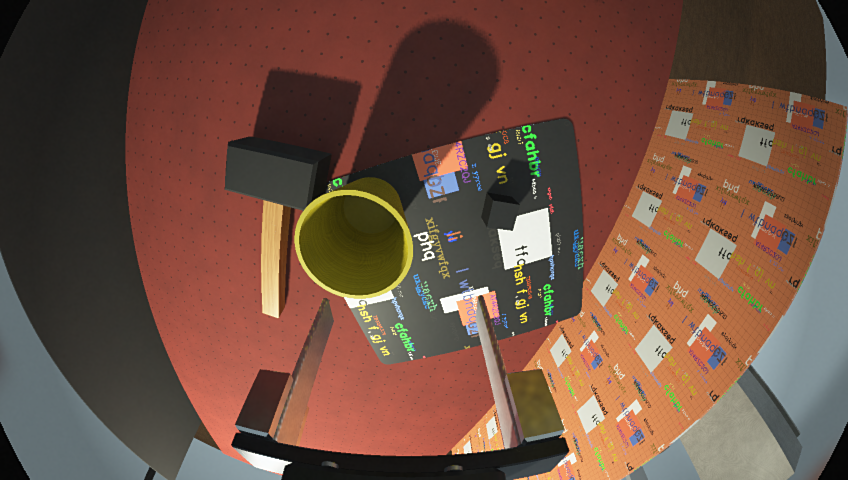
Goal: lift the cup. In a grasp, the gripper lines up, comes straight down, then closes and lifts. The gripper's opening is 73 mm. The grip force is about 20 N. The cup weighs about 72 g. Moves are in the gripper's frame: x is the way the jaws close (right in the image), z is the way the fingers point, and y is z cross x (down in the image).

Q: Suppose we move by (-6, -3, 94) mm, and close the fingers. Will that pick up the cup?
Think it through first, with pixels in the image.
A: Open fingertips: (354, 230) and (447, 227)
Their height above the table: 58 mm
Way in: clear.
The fingers overlap it by 31 mm from their tips.
Width at the pads: 7 mm
Once gripped, the pads press on it about 10° from head-on.
Weight: about 72 g
Center of mass: (363, 223), 38 mm horizontally from the middle of where it's gripped
The pads can hold that.
Answer: Yes.
